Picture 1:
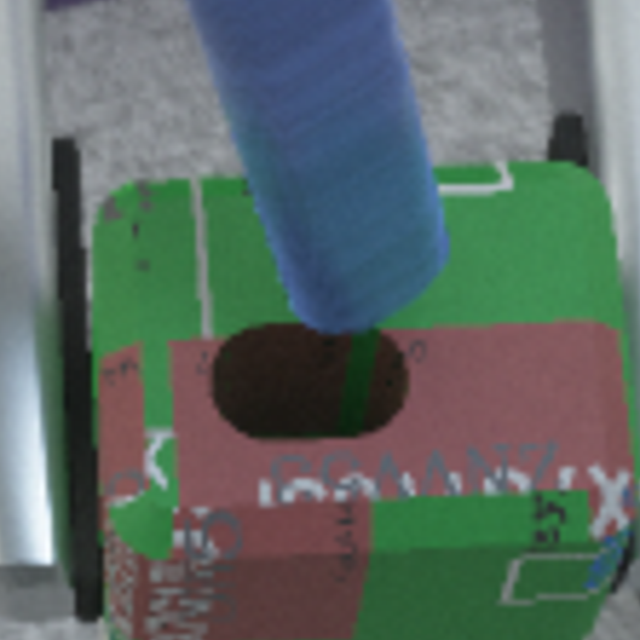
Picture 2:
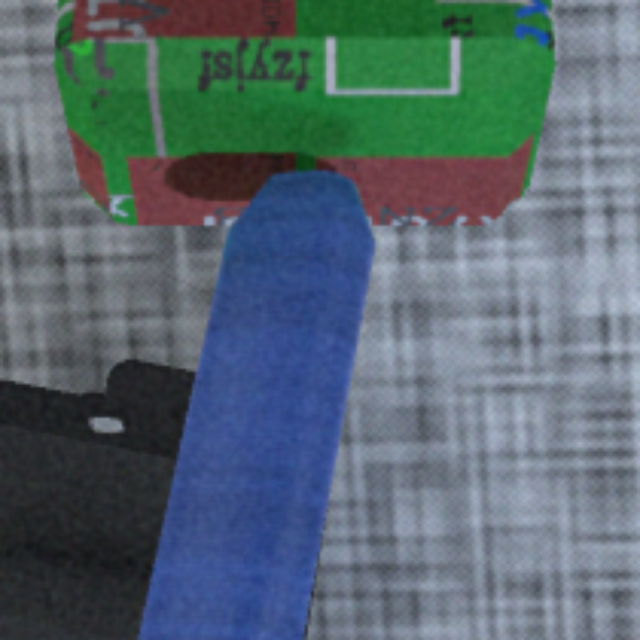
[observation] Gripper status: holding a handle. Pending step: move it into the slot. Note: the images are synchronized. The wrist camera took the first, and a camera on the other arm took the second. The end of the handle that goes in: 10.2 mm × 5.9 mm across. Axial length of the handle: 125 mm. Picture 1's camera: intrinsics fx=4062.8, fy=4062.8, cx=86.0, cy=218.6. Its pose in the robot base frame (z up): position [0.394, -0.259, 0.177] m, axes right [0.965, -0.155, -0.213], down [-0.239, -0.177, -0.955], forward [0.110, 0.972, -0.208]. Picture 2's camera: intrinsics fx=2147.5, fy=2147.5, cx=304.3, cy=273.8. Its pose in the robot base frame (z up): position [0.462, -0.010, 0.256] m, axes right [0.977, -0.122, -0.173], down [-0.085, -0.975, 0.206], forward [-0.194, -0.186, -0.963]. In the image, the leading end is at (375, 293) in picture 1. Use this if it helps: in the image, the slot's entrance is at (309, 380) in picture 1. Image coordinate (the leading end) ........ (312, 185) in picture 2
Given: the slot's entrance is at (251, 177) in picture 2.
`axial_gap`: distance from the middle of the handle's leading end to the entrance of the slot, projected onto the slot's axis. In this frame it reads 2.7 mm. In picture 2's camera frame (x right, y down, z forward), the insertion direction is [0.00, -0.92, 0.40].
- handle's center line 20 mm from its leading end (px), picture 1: (334, 151)
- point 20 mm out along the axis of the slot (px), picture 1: (329, 245)
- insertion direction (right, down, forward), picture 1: [0.00, 0.40, 0.91]
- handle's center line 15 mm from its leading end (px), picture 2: (269, 396)
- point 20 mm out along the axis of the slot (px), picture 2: (247, 459)
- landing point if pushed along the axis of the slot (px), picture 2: (311, 148)
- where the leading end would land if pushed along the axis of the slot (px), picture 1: (372, 310)
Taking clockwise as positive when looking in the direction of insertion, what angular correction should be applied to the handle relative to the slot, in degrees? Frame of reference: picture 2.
27°
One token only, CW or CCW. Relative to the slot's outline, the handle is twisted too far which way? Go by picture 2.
CCW
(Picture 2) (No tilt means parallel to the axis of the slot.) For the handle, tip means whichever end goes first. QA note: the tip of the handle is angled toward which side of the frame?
Right
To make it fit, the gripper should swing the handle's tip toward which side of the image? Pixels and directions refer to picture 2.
Left
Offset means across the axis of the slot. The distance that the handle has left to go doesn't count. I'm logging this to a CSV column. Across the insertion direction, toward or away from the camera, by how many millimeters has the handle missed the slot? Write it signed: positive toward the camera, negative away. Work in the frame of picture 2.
4.3
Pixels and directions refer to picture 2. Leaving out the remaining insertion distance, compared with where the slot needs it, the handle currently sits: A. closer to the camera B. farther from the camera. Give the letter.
A
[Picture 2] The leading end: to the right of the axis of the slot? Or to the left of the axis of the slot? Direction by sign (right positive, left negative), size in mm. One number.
+4.0
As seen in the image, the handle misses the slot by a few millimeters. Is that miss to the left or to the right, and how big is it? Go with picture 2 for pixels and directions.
To the right, 4.0 mm
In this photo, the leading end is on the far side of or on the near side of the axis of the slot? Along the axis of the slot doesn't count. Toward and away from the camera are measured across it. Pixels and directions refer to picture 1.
far side
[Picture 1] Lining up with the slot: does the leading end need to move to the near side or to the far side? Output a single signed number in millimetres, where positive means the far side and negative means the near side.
-5.1
